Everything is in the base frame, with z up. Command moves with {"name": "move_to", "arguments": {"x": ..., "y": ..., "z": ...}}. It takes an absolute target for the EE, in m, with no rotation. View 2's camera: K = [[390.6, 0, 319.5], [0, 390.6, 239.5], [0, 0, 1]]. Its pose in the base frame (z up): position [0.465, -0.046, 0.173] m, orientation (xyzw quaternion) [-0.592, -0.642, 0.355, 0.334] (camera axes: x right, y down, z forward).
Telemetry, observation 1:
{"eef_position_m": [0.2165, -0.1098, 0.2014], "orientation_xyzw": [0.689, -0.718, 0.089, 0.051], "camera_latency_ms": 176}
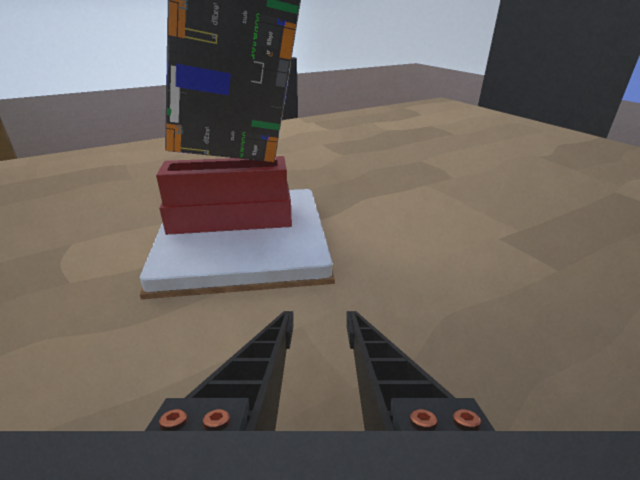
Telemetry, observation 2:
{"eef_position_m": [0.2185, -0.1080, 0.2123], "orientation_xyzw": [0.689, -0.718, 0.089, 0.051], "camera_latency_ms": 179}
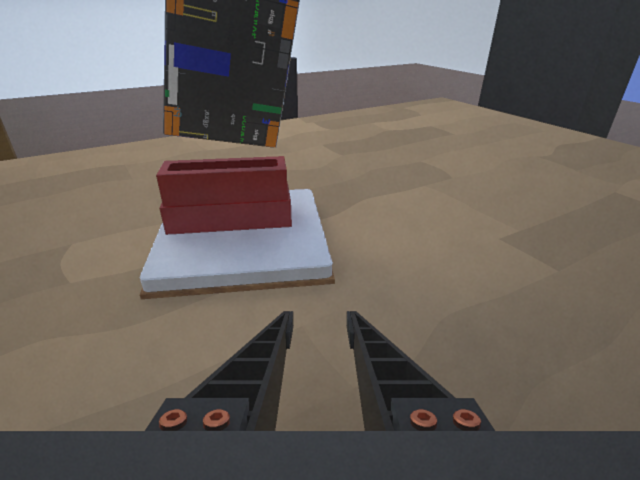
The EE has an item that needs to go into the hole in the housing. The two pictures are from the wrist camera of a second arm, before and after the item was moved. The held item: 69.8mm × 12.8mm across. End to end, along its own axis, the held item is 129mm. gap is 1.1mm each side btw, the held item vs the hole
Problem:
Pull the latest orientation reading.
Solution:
[0.689, -0.718, 0.089, 0.051]
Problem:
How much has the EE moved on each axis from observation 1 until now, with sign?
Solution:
[0.0020, 0.0018, 0.0109]
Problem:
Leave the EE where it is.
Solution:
{"name": "move_to", "arguments": {"x": 0.2185, "y": -0.1080, "z": 0.2123}}
